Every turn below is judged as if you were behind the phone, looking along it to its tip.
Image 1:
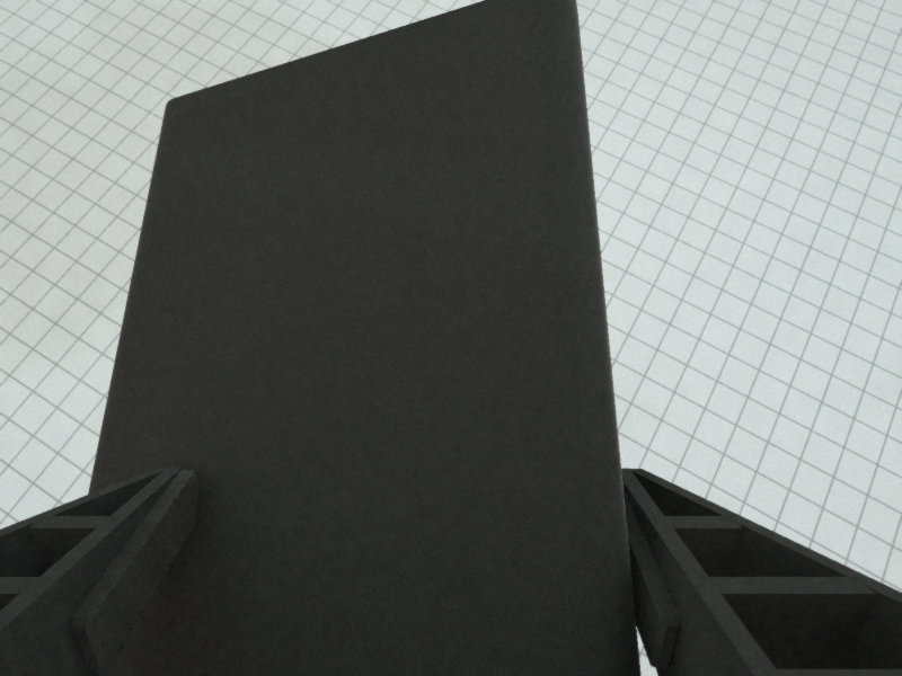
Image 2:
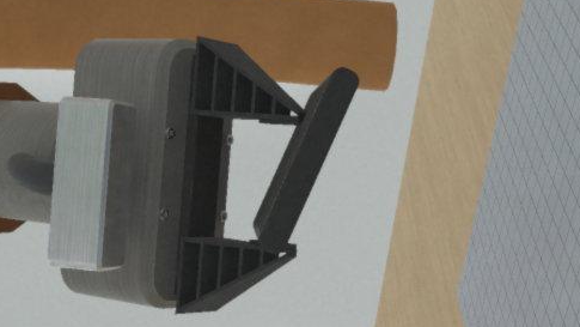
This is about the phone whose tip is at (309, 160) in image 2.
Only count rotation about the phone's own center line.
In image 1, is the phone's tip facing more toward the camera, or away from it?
Away
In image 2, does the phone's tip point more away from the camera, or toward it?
Toward
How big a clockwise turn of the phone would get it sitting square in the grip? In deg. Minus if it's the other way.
+20
